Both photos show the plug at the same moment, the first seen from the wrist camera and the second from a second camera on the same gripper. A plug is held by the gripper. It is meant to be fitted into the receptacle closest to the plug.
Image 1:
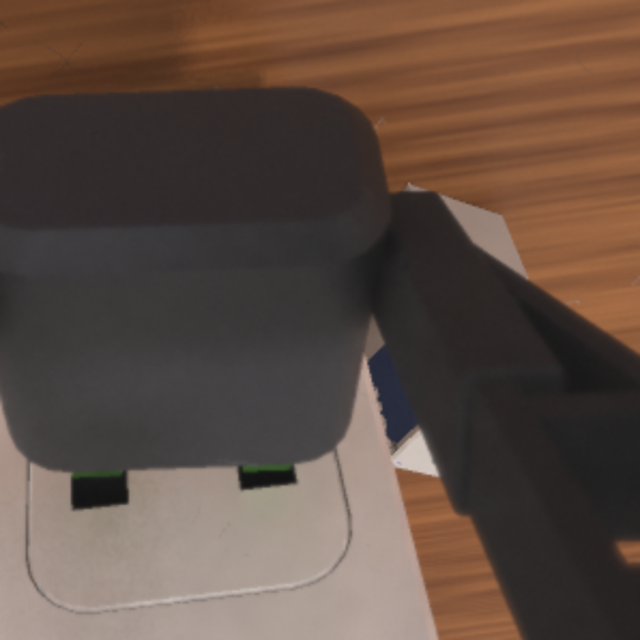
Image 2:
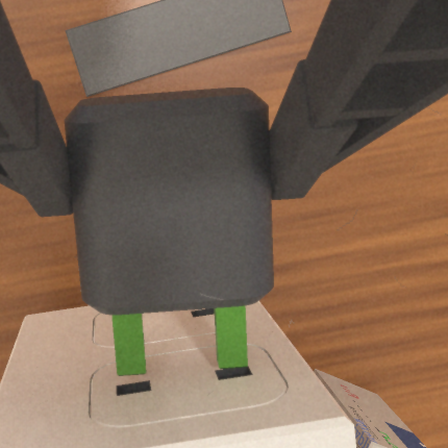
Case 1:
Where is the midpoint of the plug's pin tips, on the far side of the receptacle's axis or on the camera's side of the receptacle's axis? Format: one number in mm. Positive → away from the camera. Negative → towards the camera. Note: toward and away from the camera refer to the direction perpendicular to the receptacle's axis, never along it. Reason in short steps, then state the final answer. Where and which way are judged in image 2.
Image 2: tip at x=182, y=368, receptacle at x=183, y=380
Image 1: tip at x=181, y=461, receptacle at x=183, y=479
Let g be the gap along the axis, d the offset away from image 2's camera, and s the offset to the right in image 2
s ≈ 0.0 mm
In image 2 it looks 2.6 mm out along the axis: 0.91 g + 0.42 d = 2.6
In image 1 it looks 2.3 mm out along the axis: 0.52 g + 0.85 d - 0.09 s = 2.3
Solving: g = 2.2 mm, d = 1.3 mm
=> 1.3

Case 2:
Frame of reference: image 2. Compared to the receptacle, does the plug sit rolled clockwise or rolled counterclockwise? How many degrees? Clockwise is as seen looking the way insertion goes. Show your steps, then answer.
Across its tip, its midline runs from x=117, y=372 to x=246, y=363
Matched to the receptacle, that would run from x=117, y=374 to x=245, y=361
So it's rolled about 3° clockwise
=> Clockwise, 3°

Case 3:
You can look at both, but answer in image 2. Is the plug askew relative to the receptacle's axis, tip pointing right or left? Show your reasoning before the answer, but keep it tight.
Tip at x=182, y=368
50 mm back along its center line: x=167, y=143
If it were straight, that would be at x=151, y=142
The difference has a component of 15.0 px right
At about 4.87 px/mm, that's 15.0 / 4.87 = 3.1 mm
Its rear end leans asin(3.1 / 50) = 4° that way, so its tip points left
=> Left

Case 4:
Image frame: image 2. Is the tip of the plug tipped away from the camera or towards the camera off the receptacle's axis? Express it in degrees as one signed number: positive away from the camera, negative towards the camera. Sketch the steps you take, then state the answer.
If it were straight, the plug would be seen about 66° from end-on
It's seen about 61° from end-on
Its rear end leans 66 - 61 = 5° towards the camera, so its tip points away from the camera
=> 5
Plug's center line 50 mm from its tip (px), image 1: x=173, y=219
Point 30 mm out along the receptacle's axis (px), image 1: x=162, y=336
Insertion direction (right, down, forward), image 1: [0.08, 0.73, 0.68]
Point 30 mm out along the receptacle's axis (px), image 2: x=165, y=246
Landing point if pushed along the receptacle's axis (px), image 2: x=183, y=377
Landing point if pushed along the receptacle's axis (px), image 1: x=182, y=470
